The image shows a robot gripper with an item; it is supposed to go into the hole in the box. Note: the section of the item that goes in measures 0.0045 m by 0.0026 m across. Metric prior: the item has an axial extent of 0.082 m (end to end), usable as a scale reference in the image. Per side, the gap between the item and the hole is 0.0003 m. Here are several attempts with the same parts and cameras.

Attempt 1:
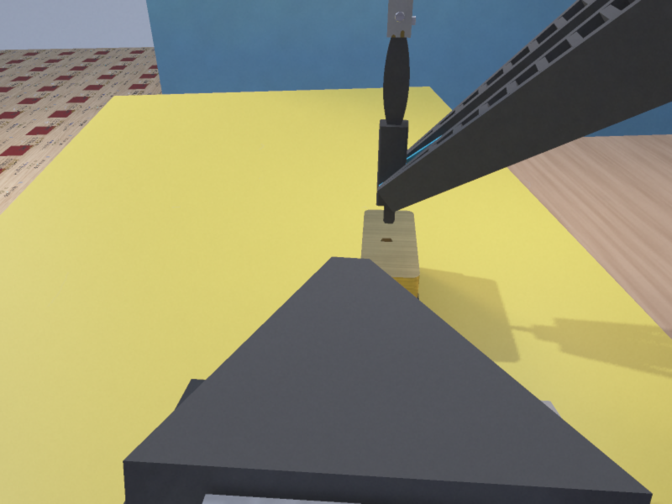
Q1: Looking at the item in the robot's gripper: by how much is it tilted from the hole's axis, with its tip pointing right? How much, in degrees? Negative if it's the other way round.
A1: -0.1
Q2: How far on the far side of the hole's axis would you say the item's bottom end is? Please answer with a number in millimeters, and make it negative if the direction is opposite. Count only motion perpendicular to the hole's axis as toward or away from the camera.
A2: -3.5
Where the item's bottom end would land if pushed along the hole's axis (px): (387, 244)
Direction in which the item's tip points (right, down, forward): [0.00, 0.86, 0.51]
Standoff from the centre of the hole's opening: 10.1 mm

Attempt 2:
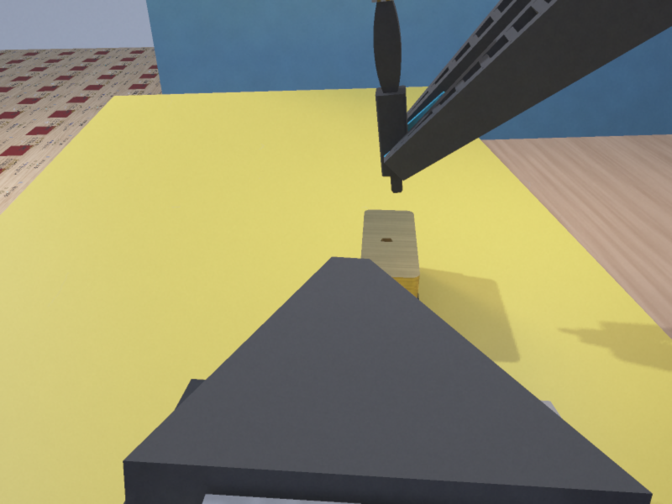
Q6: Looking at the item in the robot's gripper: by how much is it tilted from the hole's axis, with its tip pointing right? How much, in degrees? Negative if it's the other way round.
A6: 6.3
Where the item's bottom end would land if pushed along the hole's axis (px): (394, 240)
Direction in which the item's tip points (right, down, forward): [0.12, 0.81, 0.57]
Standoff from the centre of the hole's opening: 22.0 mm

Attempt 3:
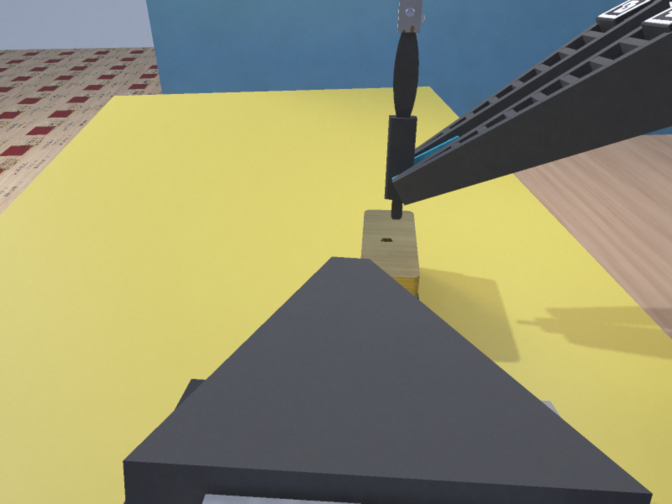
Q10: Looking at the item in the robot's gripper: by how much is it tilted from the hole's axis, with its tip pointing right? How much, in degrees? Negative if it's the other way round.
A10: -0.4
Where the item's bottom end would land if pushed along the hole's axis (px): (394, 240)
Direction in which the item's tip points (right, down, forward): [-0.02, 0.93, 0.37]
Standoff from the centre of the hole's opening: 10.0 mm

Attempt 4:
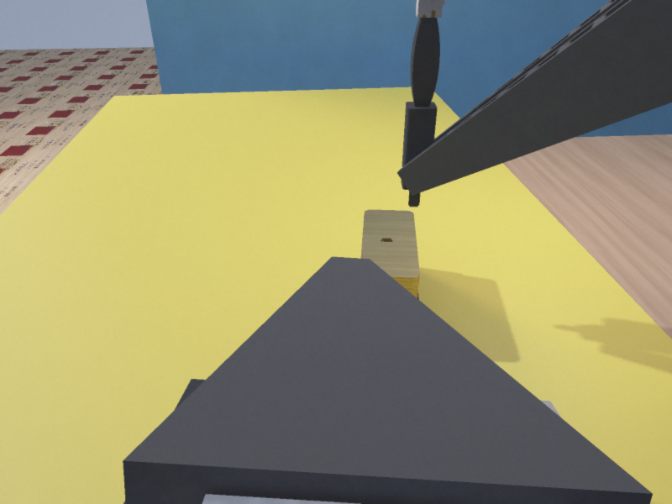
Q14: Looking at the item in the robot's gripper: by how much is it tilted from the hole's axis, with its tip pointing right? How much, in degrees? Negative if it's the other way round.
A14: 0.0
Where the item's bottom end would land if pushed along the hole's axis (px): (410, 240)
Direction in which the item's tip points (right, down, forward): [0.00, 0.85, 0.52]
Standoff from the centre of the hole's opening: 15.9 mm

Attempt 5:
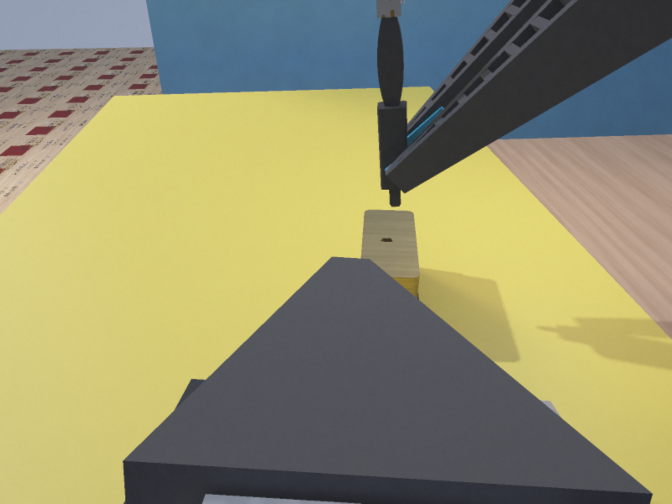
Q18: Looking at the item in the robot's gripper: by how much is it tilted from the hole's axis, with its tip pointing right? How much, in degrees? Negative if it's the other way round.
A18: 4.7
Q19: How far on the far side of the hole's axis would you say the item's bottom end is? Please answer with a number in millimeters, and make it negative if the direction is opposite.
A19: -0.9
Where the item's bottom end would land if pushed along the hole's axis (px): (393, 241)
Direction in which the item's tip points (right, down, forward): [0.09, 0.85, 0.52]
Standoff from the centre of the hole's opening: 16.4 mm

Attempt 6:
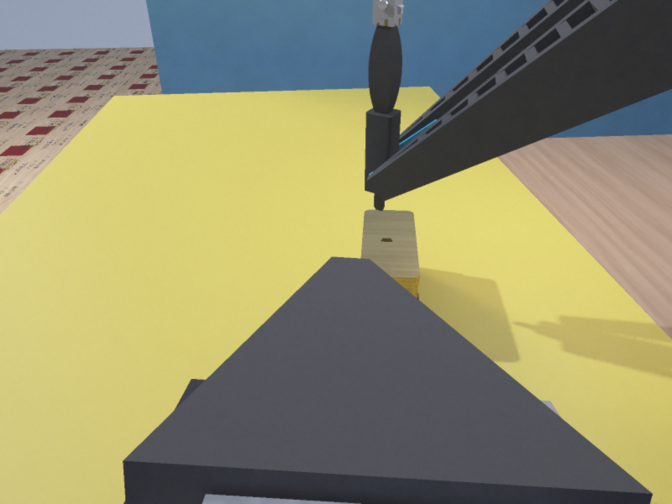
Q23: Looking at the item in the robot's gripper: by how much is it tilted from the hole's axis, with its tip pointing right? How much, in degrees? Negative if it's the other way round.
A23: 0.1
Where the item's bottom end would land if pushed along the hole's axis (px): (378, 239)
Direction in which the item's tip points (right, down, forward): [0.01, 0.82, 0.57]
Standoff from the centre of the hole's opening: 14.1 mm

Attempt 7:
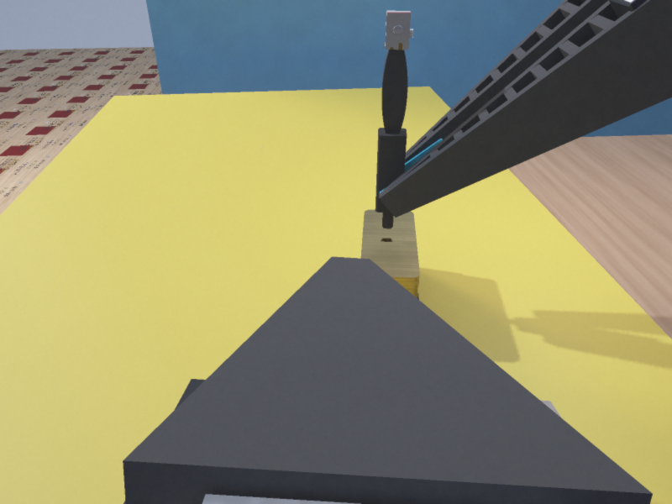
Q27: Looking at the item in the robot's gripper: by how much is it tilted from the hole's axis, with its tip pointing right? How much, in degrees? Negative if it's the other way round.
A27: 0.0
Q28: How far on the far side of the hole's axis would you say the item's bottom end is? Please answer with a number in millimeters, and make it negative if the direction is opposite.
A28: 0.0
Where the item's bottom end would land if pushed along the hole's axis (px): (386, 239)
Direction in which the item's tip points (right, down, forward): [0.00, 0.85, 0.52]
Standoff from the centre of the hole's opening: 5.8 mm

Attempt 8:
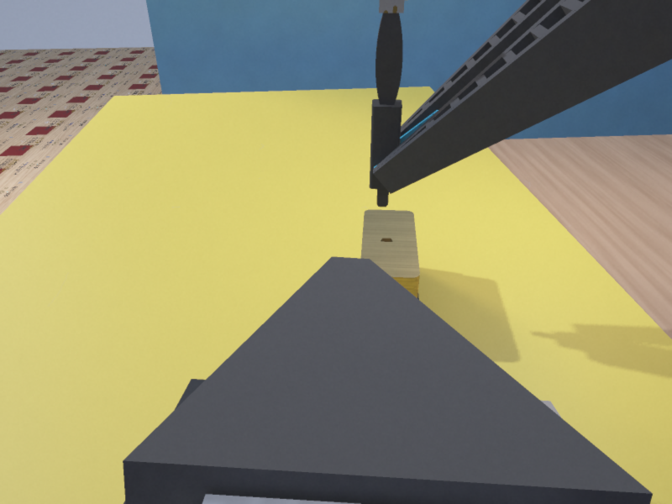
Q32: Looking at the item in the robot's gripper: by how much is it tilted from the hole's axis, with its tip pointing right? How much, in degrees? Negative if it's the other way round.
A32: 0.0
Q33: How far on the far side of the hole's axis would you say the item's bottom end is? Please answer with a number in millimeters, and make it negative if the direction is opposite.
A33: -4.3
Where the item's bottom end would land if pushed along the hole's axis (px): (380, 244)
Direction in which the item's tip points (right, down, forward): [0.01, 0.85, 0.53]
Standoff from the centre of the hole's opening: 17.8 mm
